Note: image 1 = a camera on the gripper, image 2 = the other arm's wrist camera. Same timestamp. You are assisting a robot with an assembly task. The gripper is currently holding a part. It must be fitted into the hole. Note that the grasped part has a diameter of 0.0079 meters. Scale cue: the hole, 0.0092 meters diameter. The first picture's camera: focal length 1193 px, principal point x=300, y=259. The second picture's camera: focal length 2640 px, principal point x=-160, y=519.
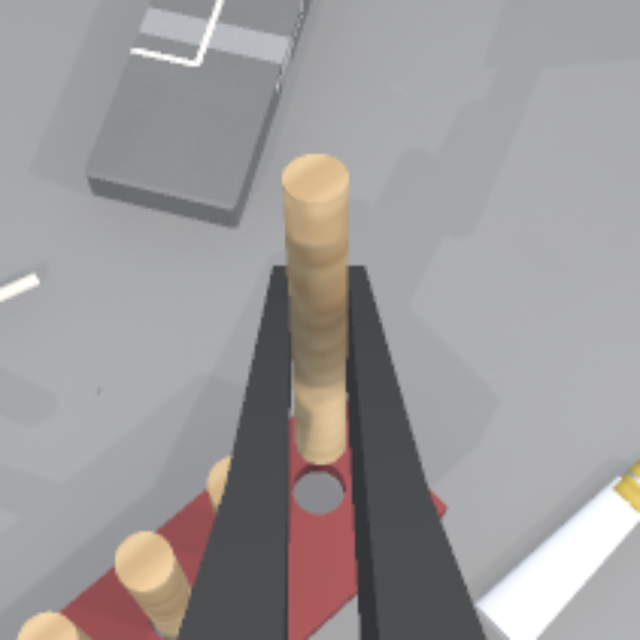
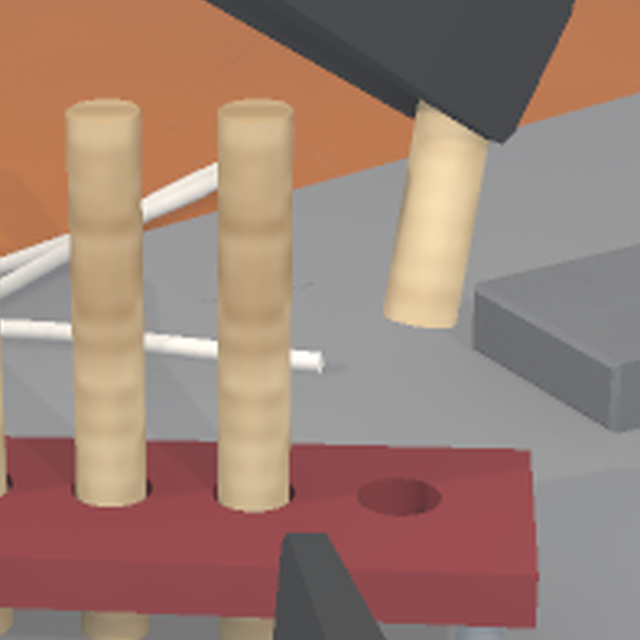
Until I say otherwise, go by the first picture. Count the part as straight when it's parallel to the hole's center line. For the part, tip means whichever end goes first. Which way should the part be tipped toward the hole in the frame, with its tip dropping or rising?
rising
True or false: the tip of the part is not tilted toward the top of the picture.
True
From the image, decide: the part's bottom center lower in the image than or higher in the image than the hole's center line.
Higher
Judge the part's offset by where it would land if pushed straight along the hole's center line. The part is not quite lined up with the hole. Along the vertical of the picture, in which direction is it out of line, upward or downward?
Upward
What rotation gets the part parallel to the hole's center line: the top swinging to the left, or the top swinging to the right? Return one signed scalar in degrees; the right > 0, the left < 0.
1
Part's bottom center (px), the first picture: x=321, y=442
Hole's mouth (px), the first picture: x=318, y=488
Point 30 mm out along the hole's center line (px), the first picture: x=321, y=439
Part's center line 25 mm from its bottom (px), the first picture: x=319, y=355
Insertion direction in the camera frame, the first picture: [0.00, 0.42, 0.91]
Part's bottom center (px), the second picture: x=419, y=318
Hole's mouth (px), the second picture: x=399, y=496
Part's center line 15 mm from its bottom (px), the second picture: x=443, y=181
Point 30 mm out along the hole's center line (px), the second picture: x=407, y=243
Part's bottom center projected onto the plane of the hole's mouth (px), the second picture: x=412, y=490
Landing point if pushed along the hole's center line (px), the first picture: x=319, y=476
